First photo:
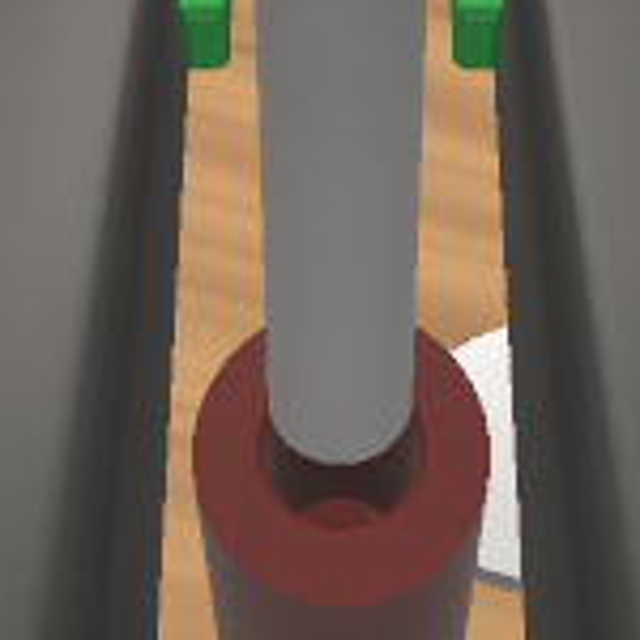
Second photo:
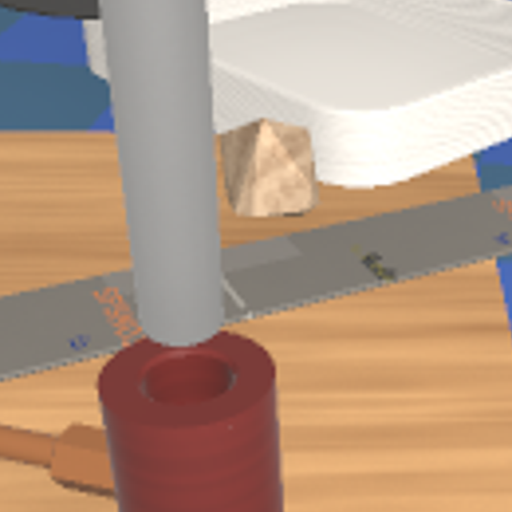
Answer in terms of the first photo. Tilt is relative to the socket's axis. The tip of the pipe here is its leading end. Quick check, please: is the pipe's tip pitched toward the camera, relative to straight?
Yes
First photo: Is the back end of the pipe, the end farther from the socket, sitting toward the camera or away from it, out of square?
Away from it
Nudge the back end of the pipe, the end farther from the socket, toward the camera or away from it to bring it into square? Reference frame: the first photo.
Toward the camera
